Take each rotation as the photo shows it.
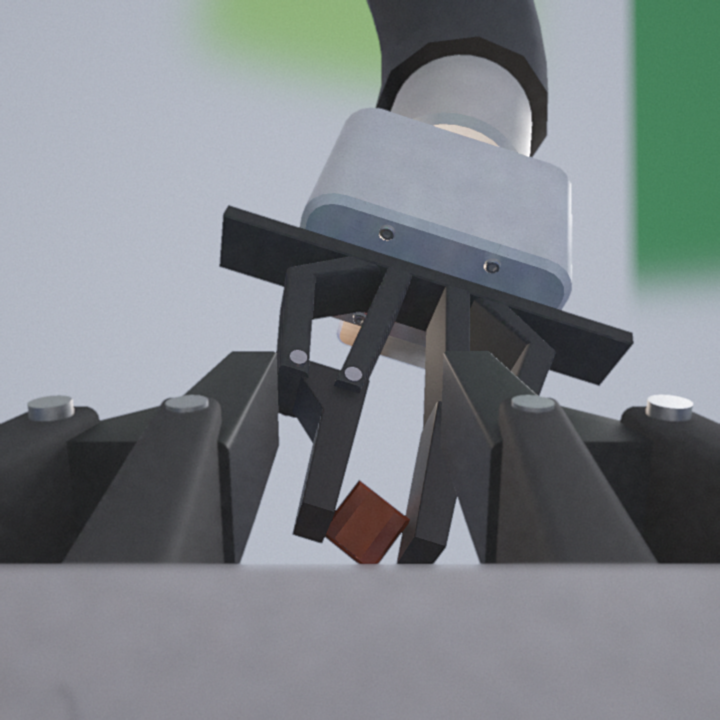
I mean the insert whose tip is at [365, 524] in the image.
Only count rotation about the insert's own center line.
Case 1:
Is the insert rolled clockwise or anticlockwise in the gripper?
clockwise

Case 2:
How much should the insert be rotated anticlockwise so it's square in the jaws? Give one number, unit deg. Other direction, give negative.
21.2
